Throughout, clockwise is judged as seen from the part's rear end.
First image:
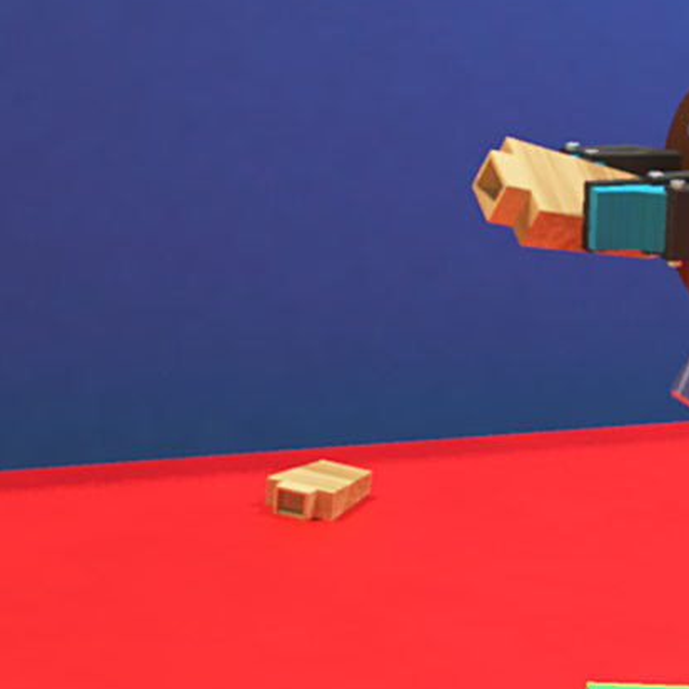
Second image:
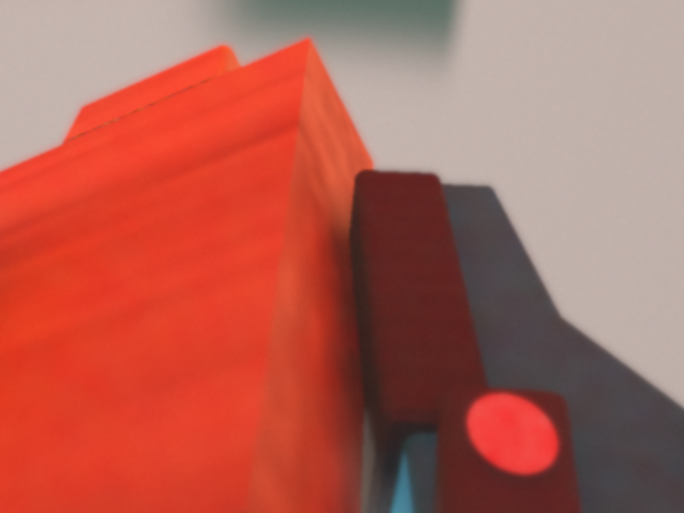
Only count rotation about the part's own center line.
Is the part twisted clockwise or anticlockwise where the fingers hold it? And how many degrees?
anticlockwise, 28 deg
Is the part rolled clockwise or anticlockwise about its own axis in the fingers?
anticlockwise
